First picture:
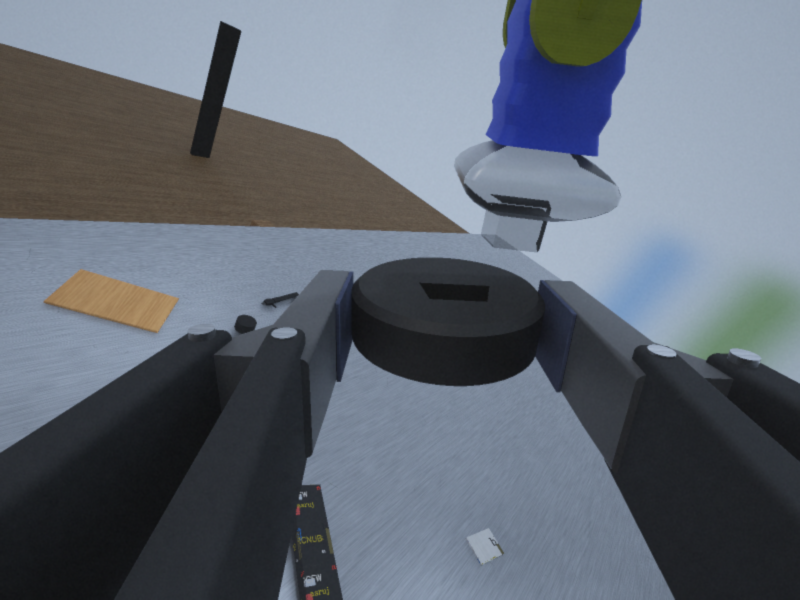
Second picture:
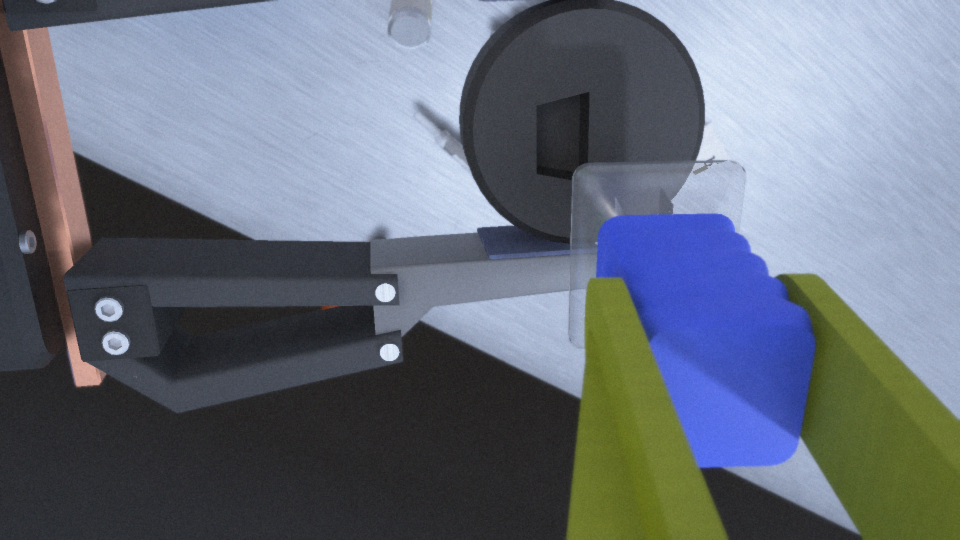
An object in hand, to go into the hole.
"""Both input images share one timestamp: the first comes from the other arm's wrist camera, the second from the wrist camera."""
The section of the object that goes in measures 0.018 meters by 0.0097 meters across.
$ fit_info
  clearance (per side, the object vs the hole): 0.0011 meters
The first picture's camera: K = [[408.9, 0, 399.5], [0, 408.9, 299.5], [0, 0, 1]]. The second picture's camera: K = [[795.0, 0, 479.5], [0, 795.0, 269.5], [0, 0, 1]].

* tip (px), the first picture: (512, 244)
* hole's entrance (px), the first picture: (456, 291)
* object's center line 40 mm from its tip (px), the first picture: (549, 98)
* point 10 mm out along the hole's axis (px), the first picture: (459, 257)
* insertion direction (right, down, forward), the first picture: [-0.04, 0.92, 0.40]
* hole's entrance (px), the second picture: (562, 139)
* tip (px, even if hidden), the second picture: (635, 223)
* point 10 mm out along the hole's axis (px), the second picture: (571, 148)
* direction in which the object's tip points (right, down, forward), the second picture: [-0.01, -0.41, 0.91]
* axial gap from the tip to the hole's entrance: 10.4 mm
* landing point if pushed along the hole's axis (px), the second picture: (623, 210)
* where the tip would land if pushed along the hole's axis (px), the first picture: (507, 276)
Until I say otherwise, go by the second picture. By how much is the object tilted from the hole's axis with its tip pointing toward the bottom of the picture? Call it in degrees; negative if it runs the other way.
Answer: -4.2
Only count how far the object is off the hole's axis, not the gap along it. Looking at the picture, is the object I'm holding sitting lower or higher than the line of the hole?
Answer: lower
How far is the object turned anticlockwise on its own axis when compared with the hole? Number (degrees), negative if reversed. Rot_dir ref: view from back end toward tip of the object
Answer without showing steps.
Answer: 0.0
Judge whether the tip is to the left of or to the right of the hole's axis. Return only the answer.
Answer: right
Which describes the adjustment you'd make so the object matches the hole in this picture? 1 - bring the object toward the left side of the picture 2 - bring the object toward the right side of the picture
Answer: 1
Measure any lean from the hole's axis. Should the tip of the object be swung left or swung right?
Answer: It should be swung left.
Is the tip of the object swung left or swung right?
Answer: It's swung right.
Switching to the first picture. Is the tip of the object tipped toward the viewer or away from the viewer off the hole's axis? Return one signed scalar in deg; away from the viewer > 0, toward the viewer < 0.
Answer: 3.7
